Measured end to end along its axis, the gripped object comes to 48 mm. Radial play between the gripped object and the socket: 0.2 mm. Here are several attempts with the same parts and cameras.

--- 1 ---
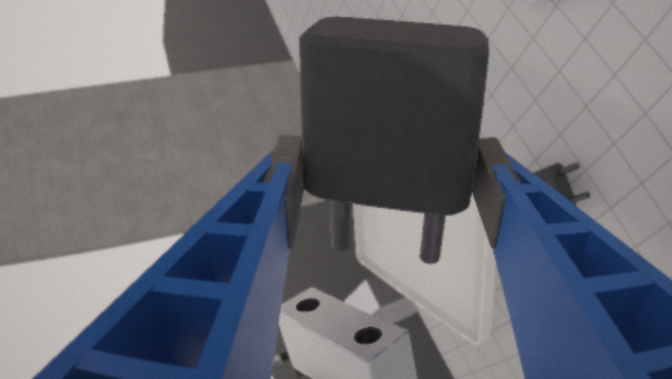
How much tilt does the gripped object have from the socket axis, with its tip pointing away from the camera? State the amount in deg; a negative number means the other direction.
13
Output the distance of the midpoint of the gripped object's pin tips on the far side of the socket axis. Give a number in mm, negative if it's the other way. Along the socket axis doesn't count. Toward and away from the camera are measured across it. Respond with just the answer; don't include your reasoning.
7
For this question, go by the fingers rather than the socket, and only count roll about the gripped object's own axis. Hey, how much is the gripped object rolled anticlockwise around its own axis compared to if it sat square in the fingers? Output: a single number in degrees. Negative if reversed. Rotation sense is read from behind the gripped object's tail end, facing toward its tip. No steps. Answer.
-13
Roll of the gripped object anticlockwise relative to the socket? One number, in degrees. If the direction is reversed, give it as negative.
33
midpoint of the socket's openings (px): [335, 319]

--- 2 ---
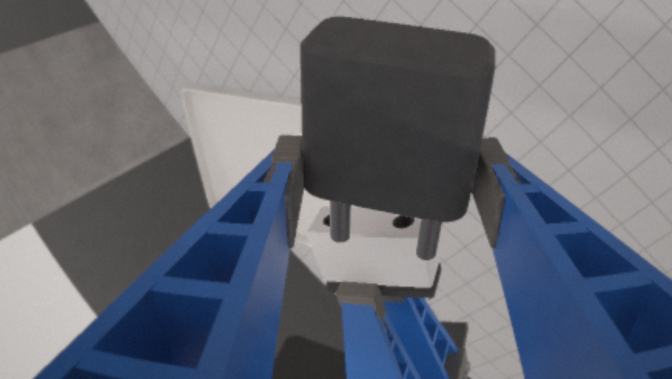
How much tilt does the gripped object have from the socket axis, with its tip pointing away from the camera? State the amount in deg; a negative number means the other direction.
8
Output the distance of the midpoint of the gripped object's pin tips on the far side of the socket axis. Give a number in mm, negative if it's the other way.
-18
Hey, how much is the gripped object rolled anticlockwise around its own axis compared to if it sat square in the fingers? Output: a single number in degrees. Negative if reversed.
-15
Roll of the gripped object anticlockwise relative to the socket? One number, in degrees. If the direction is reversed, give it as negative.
3
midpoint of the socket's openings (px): [367, 220]

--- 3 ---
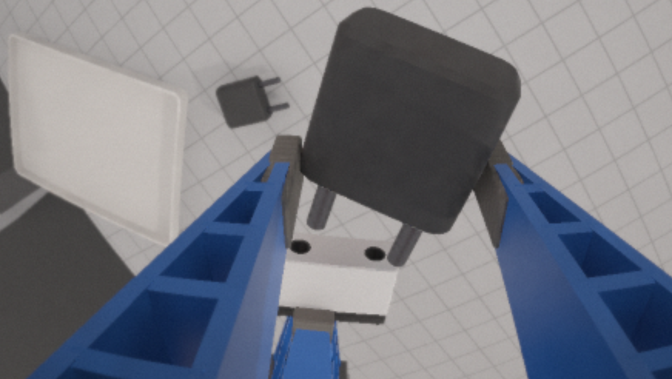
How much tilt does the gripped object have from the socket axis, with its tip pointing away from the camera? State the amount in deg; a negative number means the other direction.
4
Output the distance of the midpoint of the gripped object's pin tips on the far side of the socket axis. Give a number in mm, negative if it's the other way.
-12
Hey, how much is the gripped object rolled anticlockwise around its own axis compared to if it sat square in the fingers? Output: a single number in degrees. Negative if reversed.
-18
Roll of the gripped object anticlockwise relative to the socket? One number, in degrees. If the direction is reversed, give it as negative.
-18
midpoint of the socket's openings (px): [337, 250]

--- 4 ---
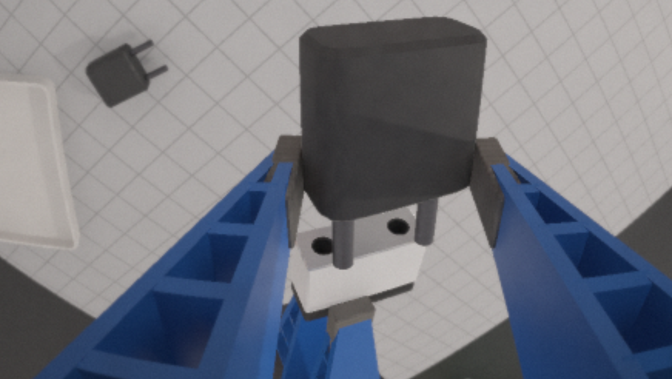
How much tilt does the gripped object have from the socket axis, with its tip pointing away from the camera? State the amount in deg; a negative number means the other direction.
-9
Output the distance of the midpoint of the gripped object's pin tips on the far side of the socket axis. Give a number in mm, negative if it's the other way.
-8
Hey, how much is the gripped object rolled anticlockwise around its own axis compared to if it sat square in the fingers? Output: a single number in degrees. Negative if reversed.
24
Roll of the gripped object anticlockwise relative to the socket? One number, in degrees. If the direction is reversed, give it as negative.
0
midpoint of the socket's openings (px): [362, 236]

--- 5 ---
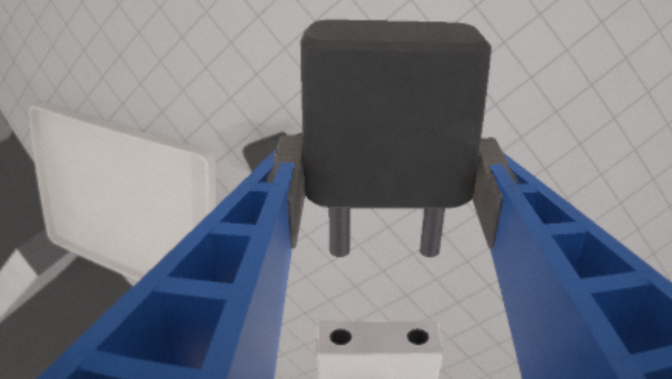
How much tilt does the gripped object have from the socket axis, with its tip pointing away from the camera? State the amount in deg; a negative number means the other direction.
0
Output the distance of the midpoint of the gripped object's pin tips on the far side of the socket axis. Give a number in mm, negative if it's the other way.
0
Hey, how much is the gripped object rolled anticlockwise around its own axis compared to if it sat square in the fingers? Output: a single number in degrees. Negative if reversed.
0
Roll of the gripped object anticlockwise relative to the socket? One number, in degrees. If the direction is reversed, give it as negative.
0
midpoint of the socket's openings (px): [379, 337]

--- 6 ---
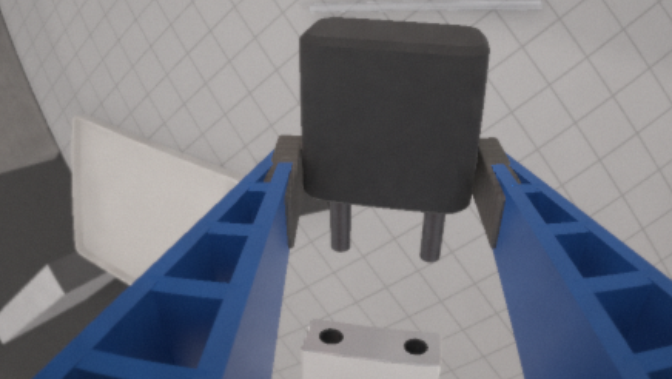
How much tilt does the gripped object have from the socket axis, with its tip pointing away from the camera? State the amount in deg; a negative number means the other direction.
7
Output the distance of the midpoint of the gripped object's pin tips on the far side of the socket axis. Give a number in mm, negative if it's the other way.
6
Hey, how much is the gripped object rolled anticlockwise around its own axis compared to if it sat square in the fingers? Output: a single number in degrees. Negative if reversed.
-10
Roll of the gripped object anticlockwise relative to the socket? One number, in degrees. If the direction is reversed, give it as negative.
-2
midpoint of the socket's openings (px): [373, 342]

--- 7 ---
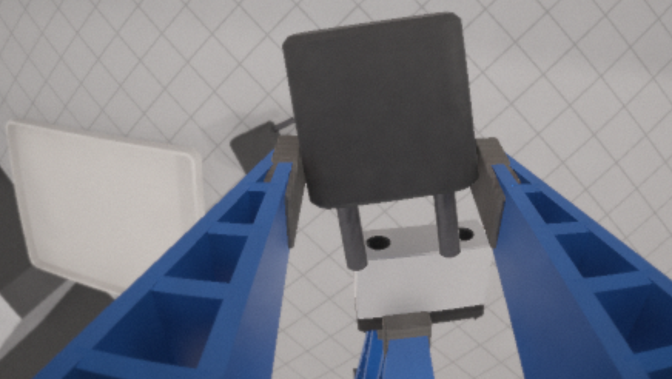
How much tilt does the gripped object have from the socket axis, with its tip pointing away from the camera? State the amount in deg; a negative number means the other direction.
-8
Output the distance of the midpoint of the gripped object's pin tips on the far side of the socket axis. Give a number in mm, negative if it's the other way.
-10
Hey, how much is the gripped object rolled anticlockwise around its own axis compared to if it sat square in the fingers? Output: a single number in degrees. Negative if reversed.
-1
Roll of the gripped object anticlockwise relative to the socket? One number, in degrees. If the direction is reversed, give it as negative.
-5
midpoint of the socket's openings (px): [420, 238]

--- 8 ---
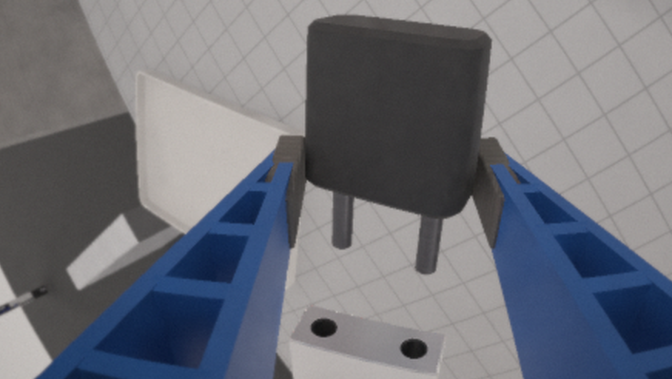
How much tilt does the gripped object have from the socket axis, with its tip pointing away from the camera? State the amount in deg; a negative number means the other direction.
-5
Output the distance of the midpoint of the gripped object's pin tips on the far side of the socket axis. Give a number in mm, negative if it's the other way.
12
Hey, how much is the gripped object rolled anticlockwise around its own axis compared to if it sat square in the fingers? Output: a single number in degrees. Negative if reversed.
-26
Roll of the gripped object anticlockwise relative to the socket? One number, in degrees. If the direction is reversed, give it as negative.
-9
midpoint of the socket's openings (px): [368, 338]
